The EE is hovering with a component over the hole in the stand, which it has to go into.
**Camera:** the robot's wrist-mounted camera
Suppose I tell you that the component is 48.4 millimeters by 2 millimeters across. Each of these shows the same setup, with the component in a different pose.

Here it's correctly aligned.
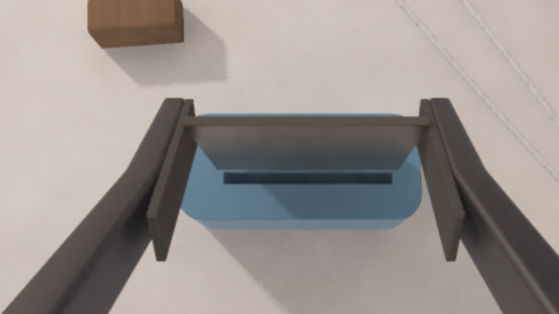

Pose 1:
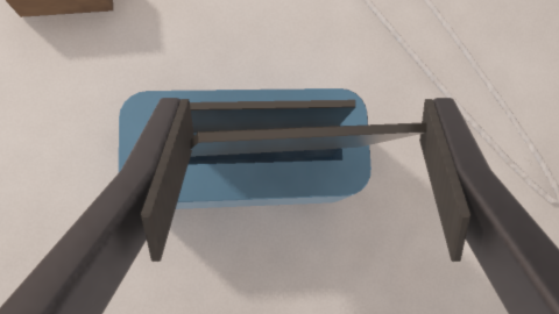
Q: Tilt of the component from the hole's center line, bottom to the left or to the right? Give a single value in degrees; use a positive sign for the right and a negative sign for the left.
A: -9
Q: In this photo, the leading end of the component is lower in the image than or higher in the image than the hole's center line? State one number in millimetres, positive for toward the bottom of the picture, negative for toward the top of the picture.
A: 0
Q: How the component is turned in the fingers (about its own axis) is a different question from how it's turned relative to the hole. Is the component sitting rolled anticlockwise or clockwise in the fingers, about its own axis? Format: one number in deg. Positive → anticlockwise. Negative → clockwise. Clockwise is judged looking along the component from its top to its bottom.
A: 4
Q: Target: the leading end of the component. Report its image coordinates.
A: (274, 148)
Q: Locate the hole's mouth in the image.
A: (256, 156)
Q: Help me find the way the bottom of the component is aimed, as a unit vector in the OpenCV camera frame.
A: [-0.28, 0.09, 0.96]
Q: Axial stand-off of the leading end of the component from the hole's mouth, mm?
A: Unclear from nearly end-on: probably 7 to 25 mm. A look from the side would settle it.

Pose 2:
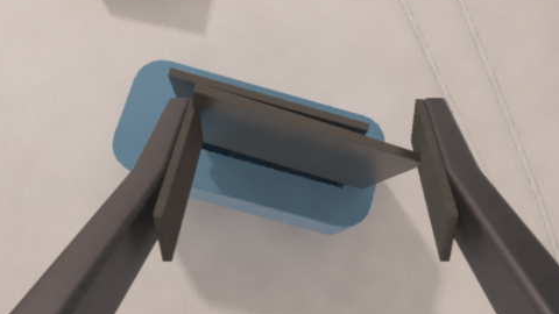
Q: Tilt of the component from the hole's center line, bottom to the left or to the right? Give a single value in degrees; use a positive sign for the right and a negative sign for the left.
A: -6
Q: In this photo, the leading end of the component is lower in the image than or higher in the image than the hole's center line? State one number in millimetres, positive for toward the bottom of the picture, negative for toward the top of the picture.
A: 1
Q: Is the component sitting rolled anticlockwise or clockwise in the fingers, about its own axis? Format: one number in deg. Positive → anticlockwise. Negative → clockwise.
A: -15
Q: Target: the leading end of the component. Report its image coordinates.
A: (278, 160)
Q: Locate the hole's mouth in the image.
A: (257, 157)
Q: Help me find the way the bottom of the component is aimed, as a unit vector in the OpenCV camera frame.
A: [-0.22, 0.20, 0.96]
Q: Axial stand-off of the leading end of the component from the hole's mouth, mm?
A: Unclear from nearly end-on: probably 0 to 15 mm. A look from the side would settle it.

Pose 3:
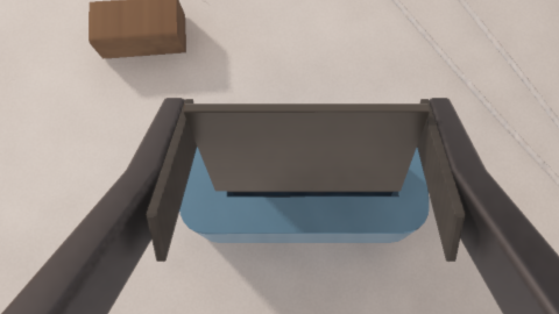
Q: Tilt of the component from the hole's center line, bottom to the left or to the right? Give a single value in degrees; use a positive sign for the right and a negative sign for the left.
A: 0
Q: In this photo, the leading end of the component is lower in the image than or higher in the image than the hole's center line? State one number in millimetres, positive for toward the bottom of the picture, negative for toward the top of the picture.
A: 2
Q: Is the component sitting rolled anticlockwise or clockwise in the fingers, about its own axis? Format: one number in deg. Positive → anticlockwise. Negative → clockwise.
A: 0
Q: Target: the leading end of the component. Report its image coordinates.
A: (307, 187)
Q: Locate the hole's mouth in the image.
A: (313, 190)
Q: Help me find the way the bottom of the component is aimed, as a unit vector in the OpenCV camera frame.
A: [0.00, 0.45, 0.90]
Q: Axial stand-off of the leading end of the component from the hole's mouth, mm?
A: Unclear from nearly end-on: probably 11 to 29 mm. A look from the side would settle it.

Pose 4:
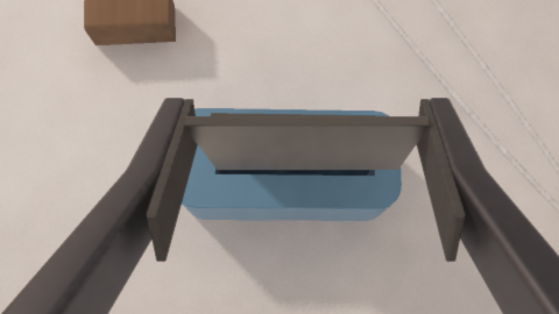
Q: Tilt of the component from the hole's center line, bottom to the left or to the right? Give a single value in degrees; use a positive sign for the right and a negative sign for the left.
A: 3
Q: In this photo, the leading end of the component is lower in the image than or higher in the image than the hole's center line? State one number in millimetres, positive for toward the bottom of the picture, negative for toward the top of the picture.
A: 5
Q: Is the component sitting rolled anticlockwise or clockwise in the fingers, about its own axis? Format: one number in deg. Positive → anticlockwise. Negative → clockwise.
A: 0
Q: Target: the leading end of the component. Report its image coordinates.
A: (307, 166)
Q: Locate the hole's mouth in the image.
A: (295, 169)
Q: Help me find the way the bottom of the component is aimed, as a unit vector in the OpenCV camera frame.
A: [0.00, 0.25, 0.97]
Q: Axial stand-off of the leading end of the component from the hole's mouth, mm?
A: Unclear from nearly end-on: probably 22 to 42 mm. A look from the side would settle it.

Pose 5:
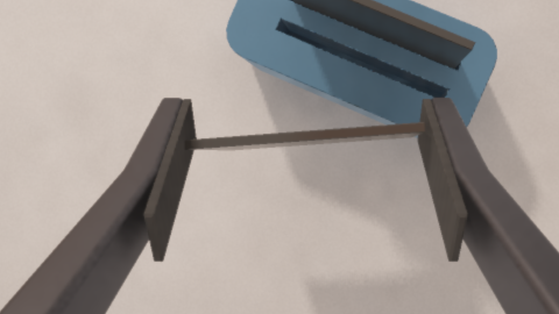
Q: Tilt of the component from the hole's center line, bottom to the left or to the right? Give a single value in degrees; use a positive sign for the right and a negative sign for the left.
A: 0
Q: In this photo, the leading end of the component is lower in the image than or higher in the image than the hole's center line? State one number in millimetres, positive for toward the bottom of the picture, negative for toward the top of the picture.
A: 22
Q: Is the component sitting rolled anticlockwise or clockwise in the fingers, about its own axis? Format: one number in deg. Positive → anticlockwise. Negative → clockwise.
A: 4
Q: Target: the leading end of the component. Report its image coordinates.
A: (321, 140)
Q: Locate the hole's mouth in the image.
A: (361, 59)
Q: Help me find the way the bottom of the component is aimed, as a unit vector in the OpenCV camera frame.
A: [0.11, 0.02, 0.99]
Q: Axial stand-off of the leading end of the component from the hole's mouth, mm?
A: Unclear from nearly end-on: probably 0 to 14 mm. A look from the side would settle it.
